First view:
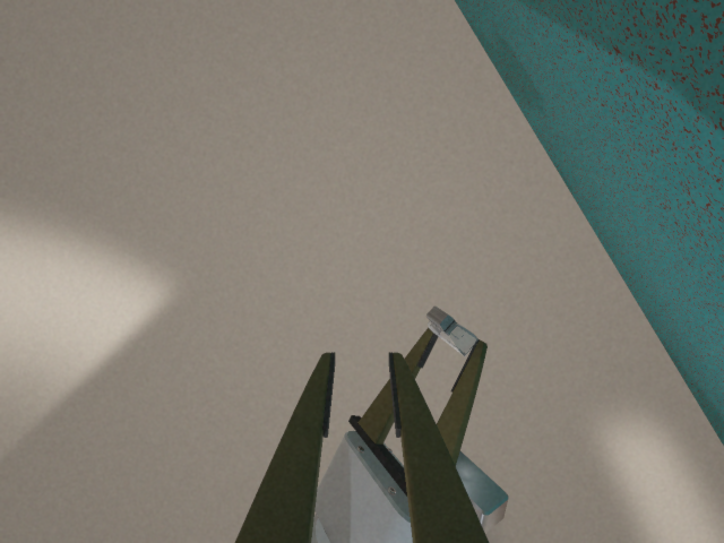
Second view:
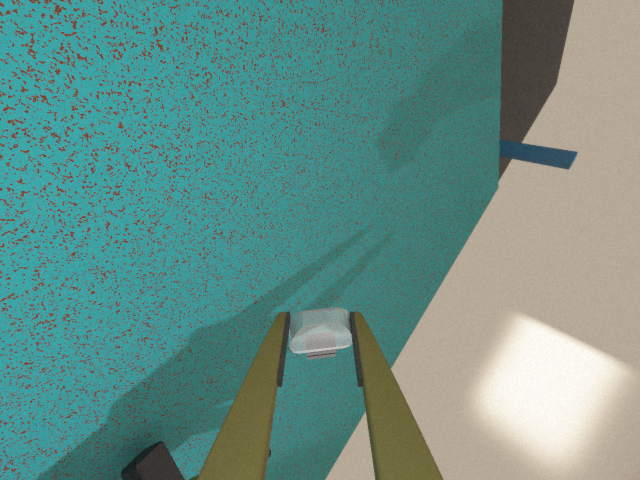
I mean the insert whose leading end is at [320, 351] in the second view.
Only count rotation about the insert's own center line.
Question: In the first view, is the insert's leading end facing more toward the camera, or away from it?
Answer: toward

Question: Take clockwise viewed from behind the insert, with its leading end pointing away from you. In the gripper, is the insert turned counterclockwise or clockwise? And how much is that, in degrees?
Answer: 7° counterclockwise

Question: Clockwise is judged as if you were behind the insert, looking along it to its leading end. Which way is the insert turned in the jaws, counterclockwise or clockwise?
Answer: counterclockwise

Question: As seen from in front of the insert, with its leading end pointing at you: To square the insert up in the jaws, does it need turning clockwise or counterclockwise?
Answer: counterclockwise
